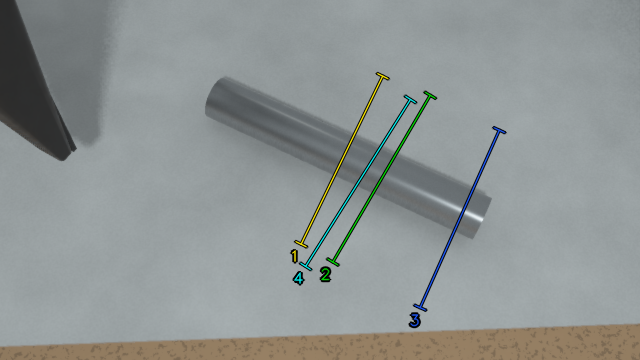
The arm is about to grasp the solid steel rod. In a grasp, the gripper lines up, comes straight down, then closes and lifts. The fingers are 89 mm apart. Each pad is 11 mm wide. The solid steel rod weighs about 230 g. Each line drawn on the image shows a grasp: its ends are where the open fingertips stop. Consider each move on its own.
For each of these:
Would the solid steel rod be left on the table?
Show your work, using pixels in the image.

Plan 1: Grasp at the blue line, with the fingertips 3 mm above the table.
Open fingertips: [420, 307] and [499, 130]
Way in: clear.
The fingers overlap it by 15 mm from their tips.
Width at the pads: 17 mm
Once gripped, the pads press on it head-on.
Weight: about 230 g
Center of mass: [343, 155], 52 mm horizontally from the middle of where it's gripped
The pads can hold that.
Answer: No.

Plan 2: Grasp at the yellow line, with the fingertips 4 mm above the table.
Open fingertips: [301, 244] and [382, 76]
Way in: clear.
The fingers overlap it by 14 mm from their tips.
Width at the pads: 17 mm
Once gripped, the pads press on it head-on.
Weight: about 230 g
Center of mass: [343, 155], 1 mm horizontally from the middle of where it's gripped
The pads can hold that.
Answer: No.
